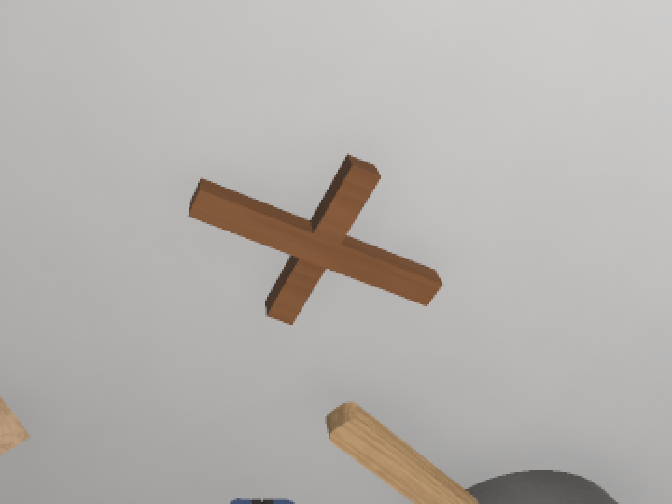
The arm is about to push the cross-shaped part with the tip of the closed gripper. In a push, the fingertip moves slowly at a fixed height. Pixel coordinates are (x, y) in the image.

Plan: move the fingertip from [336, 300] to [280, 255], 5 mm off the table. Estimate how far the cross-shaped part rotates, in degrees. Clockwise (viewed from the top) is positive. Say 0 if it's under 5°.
28
